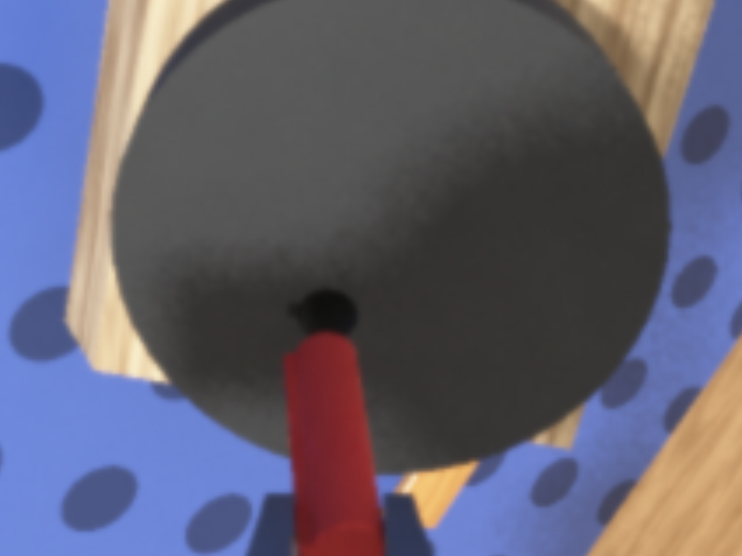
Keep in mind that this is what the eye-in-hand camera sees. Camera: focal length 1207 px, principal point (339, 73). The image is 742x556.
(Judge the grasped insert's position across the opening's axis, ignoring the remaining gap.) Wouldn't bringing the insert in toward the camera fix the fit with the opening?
Yes
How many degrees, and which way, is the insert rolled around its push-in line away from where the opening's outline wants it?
11° counterclockwise.
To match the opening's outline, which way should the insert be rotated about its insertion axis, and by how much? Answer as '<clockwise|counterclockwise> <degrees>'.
clockwise 11
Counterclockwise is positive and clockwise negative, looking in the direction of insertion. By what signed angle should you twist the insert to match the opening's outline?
-11°
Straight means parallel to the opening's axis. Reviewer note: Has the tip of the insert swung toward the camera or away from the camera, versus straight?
The tip has swung 4° toward the camera.
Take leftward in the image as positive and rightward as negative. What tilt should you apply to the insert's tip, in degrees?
-5°
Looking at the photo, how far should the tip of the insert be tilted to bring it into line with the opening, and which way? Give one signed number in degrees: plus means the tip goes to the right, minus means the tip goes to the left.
5°
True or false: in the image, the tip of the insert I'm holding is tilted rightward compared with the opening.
False
